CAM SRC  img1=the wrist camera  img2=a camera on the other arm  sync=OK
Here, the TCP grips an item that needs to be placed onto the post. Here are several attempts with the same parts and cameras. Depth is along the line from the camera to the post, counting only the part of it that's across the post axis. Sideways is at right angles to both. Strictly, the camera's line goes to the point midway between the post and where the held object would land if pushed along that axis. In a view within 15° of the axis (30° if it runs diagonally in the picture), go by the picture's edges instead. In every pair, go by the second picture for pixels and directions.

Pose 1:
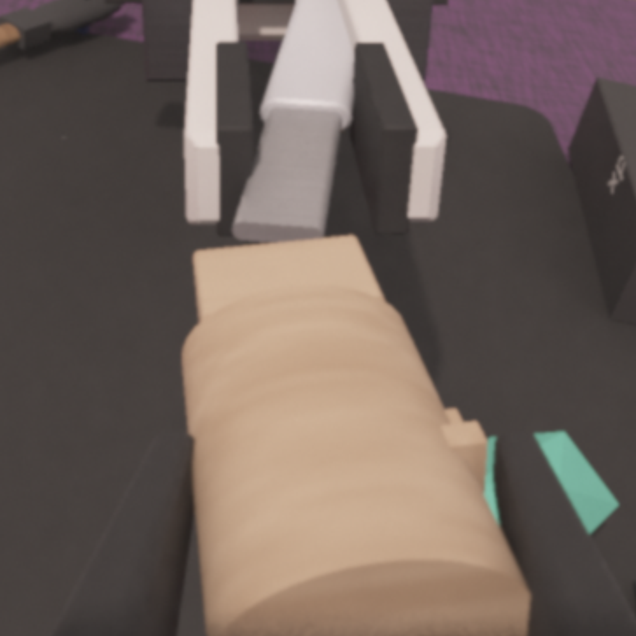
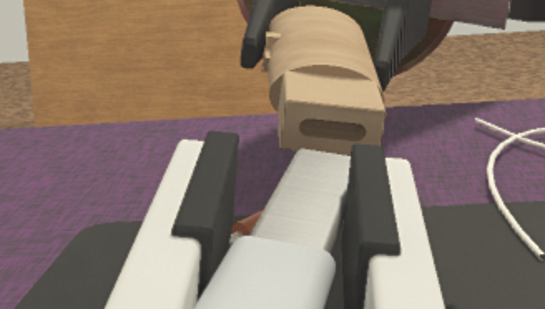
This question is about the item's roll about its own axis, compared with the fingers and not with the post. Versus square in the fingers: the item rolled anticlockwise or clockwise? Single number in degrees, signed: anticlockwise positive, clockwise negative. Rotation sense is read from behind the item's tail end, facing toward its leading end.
0

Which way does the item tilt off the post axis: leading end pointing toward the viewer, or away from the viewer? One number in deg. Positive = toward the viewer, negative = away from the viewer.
0
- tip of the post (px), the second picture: x=328, y=160
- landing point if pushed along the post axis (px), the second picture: x=321, y=153

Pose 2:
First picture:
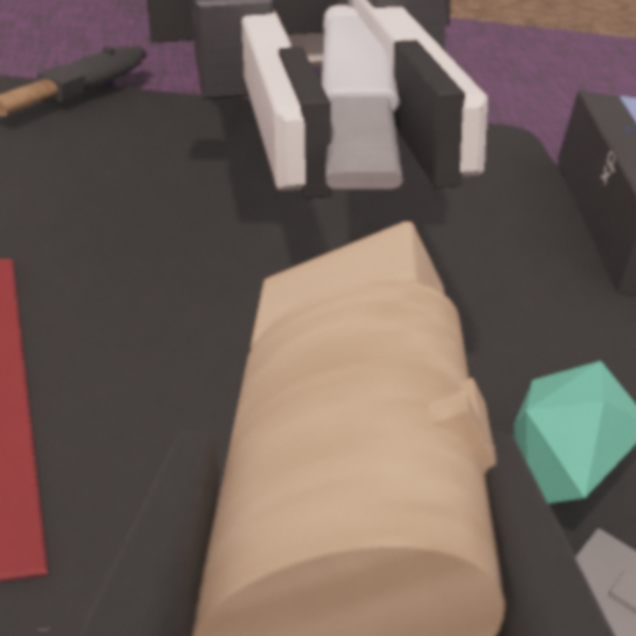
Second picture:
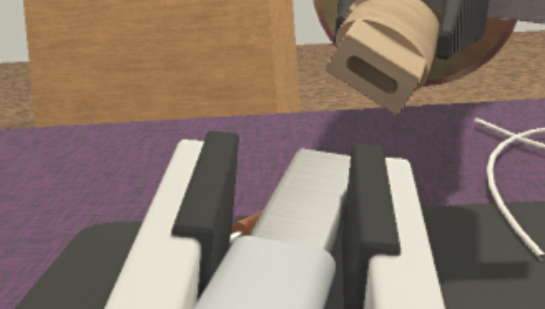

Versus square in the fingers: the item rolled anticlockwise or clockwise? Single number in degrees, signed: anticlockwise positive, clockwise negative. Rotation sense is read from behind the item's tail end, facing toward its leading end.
25

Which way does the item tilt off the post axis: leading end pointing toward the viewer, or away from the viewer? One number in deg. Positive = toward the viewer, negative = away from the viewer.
-2
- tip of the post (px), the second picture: x=328, y=160
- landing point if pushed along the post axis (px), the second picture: x=343, y=139
